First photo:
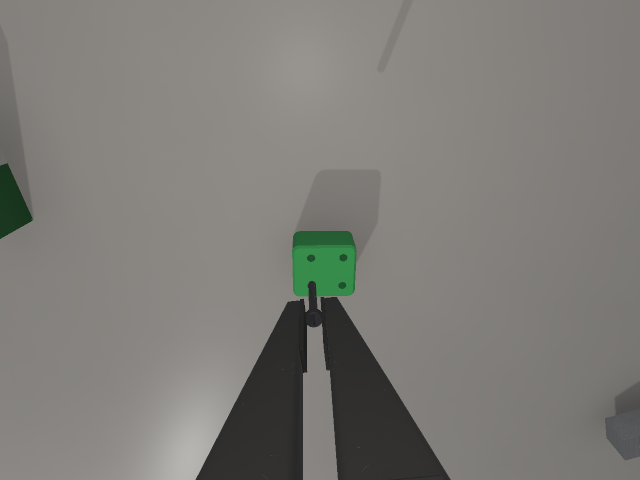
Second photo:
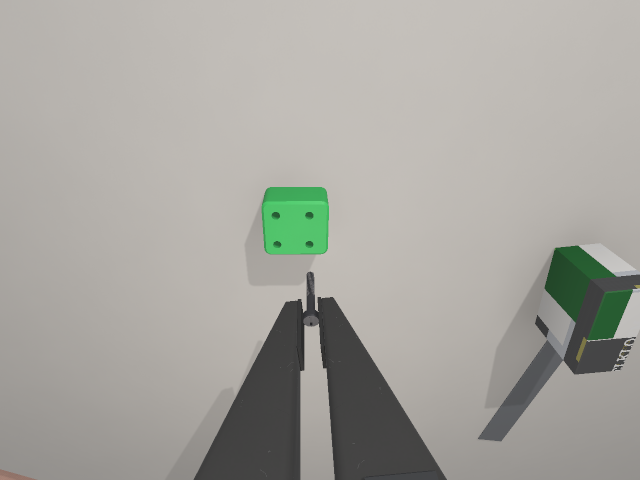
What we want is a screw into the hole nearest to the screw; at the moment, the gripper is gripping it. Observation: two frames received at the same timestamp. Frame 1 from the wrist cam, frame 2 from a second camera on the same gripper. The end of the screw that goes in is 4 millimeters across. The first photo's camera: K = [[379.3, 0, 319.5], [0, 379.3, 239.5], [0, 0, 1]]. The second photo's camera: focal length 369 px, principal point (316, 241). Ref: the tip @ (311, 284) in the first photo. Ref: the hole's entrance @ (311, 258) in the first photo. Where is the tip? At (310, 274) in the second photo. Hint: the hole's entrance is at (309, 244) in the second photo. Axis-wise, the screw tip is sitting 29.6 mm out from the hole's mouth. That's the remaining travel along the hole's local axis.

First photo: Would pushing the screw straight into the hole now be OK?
No. Swing the screw's rear end 3.3° away from the viewer, pivoting on its tip. Then guide it straight in.
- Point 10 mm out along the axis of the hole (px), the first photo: (311, 266)
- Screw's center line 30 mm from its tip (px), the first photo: (313, 316)
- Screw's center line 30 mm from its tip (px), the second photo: (311, 316)
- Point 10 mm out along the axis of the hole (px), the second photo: (309, 253)
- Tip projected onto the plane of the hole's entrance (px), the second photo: (309, 244)
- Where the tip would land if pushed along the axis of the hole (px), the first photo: (310, 257)
